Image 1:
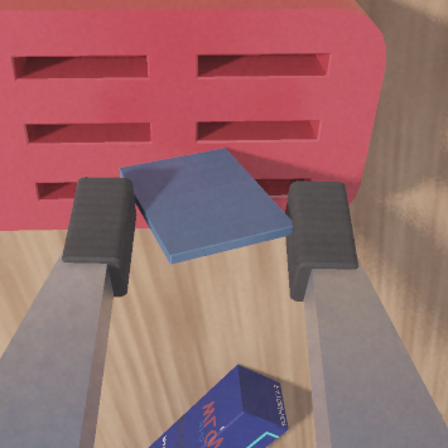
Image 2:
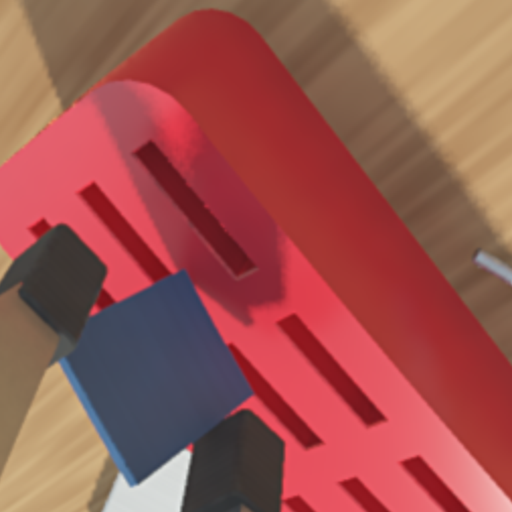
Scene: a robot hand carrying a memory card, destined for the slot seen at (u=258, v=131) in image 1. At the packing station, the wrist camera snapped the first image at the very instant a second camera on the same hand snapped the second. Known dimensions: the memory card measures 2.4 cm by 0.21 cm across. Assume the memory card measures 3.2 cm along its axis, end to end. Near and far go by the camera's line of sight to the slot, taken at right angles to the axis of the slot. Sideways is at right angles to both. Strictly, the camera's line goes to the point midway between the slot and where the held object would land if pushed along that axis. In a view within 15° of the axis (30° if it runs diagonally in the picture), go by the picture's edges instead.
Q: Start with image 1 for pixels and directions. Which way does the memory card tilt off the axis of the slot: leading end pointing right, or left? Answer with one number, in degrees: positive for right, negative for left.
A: -19.2
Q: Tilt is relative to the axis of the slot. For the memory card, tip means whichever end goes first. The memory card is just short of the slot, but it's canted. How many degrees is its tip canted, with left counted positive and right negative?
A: +19.2°
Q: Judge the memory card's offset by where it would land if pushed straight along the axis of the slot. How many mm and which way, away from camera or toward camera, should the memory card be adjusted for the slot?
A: 2.0 mm toward the camera.
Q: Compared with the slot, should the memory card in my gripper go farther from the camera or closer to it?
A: It should go closer to the camera.
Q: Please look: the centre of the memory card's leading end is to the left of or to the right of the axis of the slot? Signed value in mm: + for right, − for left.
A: -19.0
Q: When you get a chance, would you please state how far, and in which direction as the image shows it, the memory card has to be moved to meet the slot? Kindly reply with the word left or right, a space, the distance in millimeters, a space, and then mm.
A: right 19.0 mm
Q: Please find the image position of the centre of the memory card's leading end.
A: x=173, y=161
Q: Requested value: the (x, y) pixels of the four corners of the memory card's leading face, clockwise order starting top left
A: x=119, y=167, x=224, y=147, x=224, y=155, x=119, y=176
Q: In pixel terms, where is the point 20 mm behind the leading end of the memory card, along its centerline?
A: x=209, y=209
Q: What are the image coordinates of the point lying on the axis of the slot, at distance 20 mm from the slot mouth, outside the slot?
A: x=271, y=181
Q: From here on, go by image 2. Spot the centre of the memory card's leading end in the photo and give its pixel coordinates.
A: x=215, y=333
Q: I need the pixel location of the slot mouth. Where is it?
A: x=135, y=248
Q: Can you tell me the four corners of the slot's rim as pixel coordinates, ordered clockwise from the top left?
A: x=77, y=193, x=93, y=182, x=194, y=301, x=176, y=310
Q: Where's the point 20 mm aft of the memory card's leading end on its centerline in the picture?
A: x=142, y=380
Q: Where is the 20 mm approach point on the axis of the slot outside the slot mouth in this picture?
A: x=81, y=319
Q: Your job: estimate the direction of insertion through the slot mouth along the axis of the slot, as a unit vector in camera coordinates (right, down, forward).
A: [0.21, -0.46, 0.86]
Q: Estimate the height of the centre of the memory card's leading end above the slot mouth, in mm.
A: 4.1
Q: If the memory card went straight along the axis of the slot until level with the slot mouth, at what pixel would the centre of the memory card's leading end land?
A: x=223, y=318
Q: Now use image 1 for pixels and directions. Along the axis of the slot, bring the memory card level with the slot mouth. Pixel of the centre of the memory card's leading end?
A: x=173, y=152
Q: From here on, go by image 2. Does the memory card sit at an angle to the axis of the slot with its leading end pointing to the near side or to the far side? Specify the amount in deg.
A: 5.8° to the far side
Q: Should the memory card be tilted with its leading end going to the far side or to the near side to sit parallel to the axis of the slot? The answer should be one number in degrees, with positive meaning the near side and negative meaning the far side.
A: 5.8
